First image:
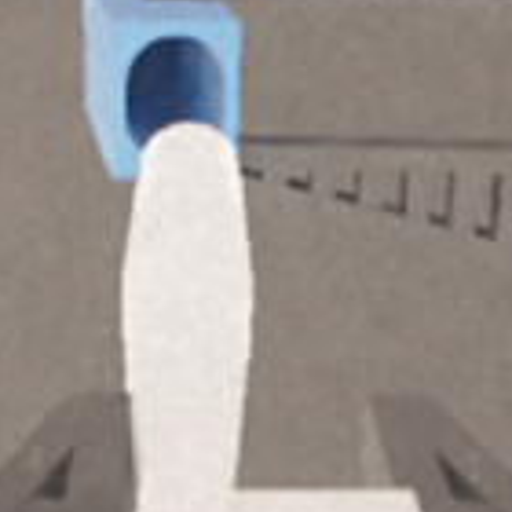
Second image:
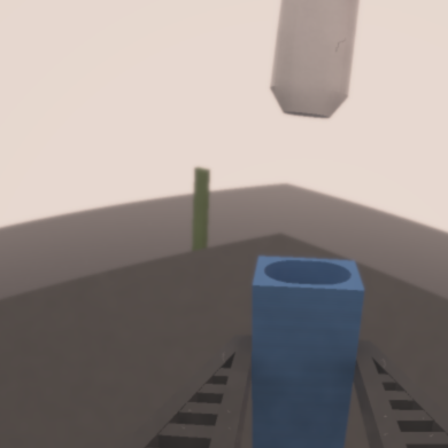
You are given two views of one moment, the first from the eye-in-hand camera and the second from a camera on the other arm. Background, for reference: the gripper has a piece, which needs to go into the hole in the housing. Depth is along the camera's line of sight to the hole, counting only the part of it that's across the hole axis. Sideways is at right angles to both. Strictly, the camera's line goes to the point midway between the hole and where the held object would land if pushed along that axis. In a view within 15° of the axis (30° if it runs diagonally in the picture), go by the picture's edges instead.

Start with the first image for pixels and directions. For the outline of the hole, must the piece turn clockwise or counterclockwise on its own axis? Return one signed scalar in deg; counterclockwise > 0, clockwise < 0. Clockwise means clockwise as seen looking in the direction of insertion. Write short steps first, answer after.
Across its leading end, its midline runs from [161, 180] to [217, 181]
Matched to the hole, that would run from [161, 180] to [217, 181]
So it's rolled about 0°
Answer: 0
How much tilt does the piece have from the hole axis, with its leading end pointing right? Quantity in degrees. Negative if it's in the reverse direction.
6
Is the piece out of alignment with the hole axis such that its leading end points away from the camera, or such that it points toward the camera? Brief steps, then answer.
Leading end at [189, 181]
50 mm back along its center line: [186, 348]
If it were straight, that would be at [296, 385]
The difference has a component of 81.9 px toward the camera
At about 13.03 px/mm, that's 81.9 / 13.03 = 6.3 mm
Its rear end leans asin(6.3 / 50) = 7° that way, so its leading end points away from the camera
Answer: away
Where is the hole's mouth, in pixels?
[175, 99]
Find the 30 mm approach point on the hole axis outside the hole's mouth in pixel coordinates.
[218, 171]
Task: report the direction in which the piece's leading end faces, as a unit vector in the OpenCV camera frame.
[-0.01, -0.37, 0.93]
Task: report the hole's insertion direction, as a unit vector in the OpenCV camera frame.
[-0.17, -0.42, 0.89]
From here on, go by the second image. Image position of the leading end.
[306, 115]
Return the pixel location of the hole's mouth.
[307, 271]
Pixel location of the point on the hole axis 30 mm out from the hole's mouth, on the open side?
[318, 99]
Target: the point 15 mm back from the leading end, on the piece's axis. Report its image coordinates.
[316, 31]
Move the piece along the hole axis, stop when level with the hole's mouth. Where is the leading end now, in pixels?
[297, 266]
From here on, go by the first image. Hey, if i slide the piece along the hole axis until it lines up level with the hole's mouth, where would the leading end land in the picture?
[154, 114]
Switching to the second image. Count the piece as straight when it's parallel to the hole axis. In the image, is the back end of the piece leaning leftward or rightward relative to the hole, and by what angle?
Rightward, 3°
